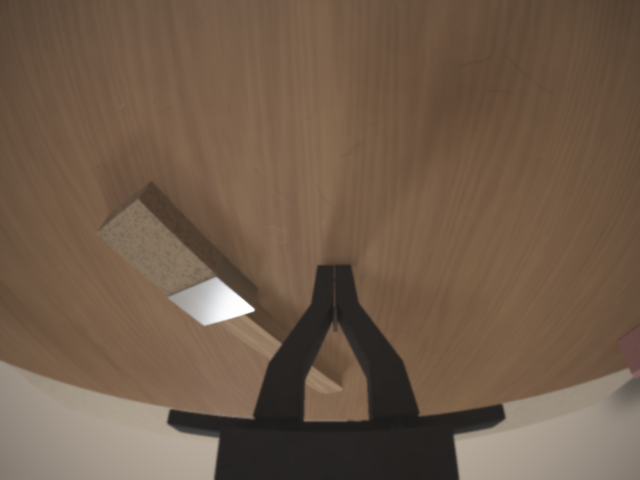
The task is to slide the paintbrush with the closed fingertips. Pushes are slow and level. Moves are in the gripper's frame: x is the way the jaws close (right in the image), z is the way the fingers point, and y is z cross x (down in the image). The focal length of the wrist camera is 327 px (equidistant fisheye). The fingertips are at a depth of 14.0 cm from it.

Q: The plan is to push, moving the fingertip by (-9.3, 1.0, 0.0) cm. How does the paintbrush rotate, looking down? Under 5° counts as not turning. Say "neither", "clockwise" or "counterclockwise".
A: counterclockwise

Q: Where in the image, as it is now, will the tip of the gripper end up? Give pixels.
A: (151, 288)
